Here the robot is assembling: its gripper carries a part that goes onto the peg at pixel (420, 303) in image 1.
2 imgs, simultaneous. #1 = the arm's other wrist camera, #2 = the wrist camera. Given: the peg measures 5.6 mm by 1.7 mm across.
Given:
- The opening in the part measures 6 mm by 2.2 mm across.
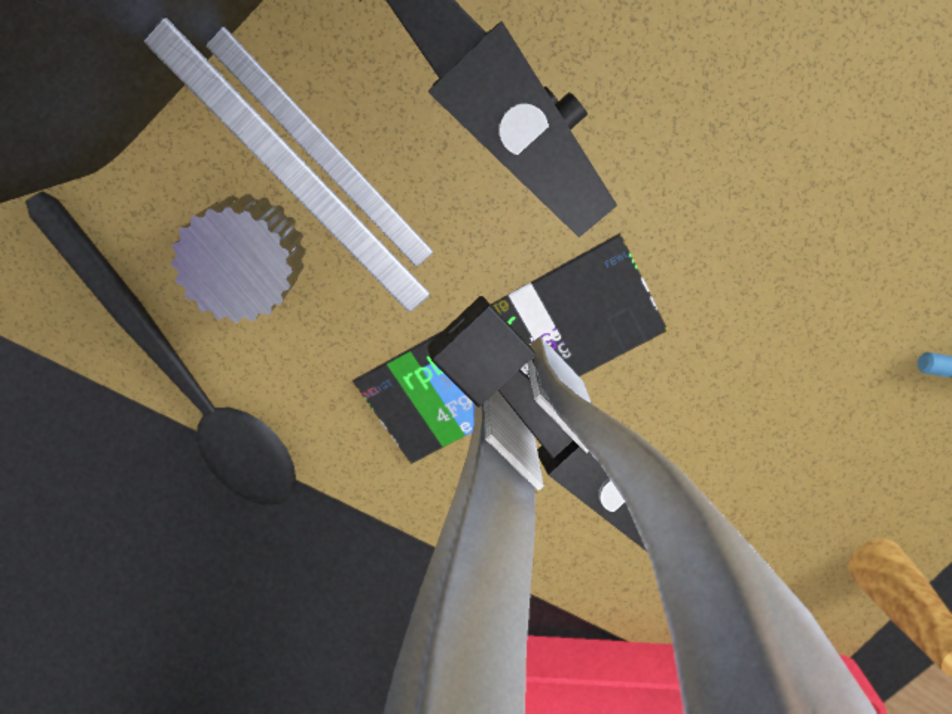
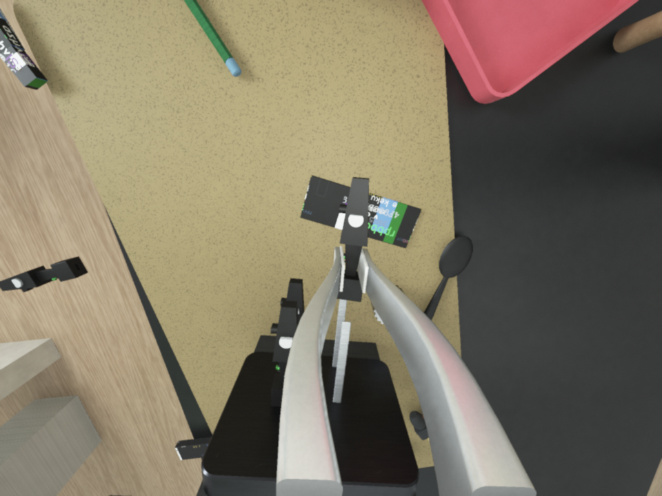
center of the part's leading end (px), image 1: (456, 326)
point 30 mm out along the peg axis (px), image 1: (520, 407)
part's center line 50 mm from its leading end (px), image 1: (604, 478)
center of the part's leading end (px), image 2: (348, 295)
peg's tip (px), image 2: (346, 321)
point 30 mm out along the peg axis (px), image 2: (352, 276)
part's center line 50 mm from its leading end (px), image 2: (356, 218)
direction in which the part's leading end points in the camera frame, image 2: [-0.07, 0.93, 0.35]
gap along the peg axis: 11 mm
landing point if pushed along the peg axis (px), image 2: (346, 311)
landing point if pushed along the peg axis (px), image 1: (419, 287)
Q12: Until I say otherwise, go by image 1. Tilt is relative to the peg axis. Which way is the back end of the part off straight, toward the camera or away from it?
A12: Toward the camera, by 3°.
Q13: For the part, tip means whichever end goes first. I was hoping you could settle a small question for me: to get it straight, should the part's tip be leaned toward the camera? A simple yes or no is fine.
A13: Yes
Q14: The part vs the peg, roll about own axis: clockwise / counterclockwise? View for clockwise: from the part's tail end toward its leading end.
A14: clockwise
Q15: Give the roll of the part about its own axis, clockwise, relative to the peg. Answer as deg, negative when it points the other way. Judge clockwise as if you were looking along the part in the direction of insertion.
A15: 9
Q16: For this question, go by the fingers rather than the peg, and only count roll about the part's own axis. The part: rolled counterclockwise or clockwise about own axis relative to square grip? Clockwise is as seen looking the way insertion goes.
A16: clockwise
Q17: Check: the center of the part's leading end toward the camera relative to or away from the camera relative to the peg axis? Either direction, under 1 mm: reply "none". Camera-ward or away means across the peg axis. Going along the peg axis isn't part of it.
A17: away
